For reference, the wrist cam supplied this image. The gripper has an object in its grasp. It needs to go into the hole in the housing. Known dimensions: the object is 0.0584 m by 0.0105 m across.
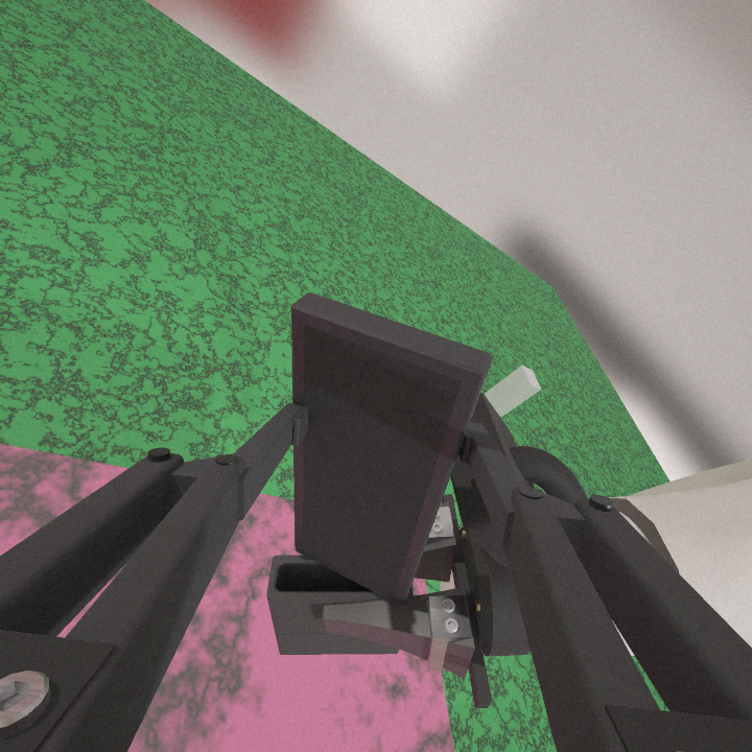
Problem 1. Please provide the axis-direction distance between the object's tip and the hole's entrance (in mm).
3

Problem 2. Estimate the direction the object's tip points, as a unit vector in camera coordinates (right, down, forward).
[-0.11, 0.76, 0.63]

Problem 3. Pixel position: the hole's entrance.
(341, 575)

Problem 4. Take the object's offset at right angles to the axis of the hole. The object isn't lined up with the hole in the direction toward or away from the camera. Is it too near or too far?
Too far

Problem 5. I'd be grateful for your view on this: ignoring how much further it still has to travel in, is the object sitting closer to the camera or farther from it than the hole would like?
farther

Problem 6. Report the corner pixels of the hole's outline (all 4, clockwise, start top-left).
(278, 561), (403, 562), (406, 590), (274, 590)

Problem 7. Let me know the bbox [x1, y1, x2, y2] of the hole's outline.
[274, 561, 406, 590]

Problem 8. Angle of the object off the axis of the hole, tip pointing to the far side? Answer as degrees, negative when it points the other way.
0

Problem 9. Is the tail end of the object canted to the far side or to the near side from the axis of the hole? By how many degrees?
0°

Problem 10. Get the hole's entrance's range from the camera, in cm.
23.0 cm

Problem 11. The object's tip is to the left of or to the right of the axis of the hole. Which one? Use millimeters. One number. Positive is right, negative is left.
5

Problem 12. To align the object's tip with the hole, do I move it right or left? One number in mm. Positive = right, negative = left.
-5

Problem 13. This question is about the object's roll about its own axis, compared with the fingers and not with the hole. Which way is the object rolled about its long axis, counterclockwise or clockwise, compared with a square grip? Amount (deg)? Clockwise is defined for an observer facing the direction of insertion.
20° clockwise

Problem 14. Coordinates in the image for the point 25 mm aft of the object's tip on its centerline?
(355, 541)

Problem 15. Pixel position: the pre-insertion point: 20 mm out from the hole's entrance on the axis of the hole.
(341, 554)

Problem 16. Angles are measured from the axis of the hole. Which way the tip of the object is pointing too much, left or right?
It points too much to the left.

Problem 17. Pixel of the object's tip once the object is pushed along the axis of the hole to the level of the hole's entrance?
(351, 571)

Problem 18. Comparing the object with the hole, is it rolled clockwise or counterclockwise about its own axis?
Clockwise

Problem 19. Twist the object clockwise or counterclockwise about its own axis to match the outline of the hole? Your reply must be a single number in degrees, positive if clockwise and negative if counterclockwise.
-26
